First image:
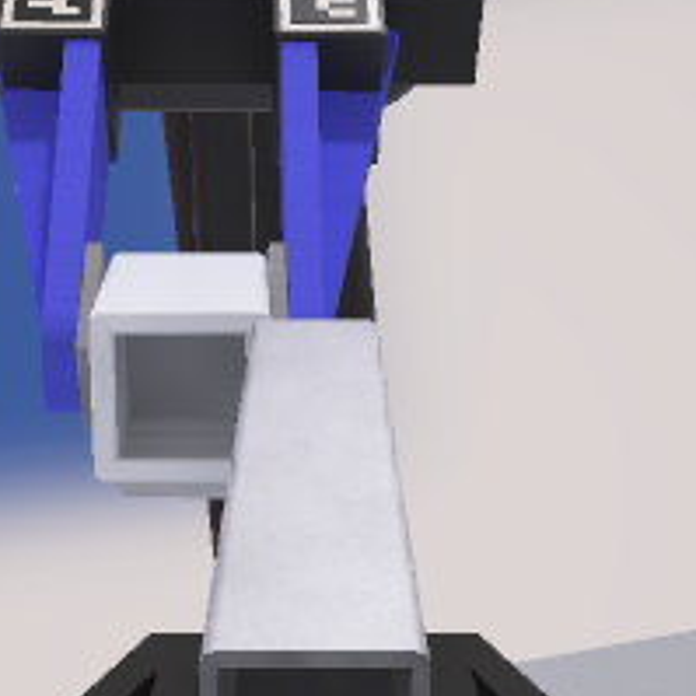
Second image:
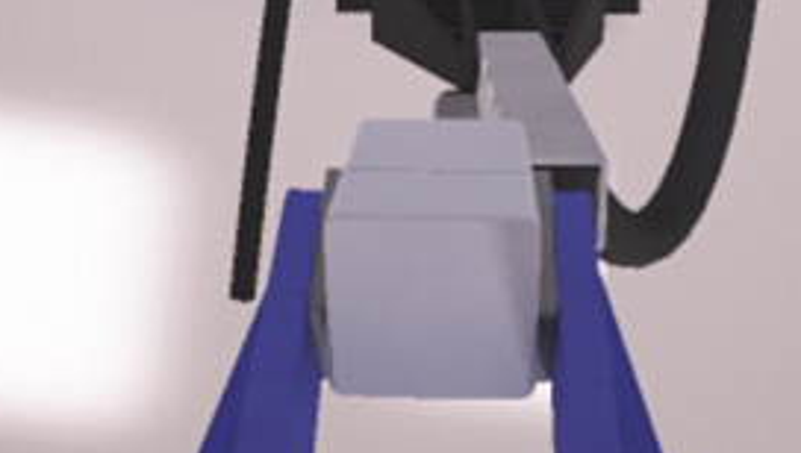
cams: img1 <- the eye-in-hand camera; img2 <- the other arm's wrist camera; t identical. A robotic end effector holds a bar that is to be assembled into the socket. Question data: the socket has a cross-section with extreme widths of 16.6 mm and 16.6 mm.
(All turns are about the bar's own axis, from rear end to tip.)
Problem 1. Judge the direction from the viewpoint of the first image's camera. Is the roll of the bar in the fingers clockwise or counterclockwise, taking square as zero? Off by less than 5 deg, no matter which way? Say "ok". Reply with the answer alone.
ok

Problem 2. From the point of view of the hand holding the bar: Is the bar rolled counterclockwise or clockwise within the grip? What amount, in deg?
0.0 deg
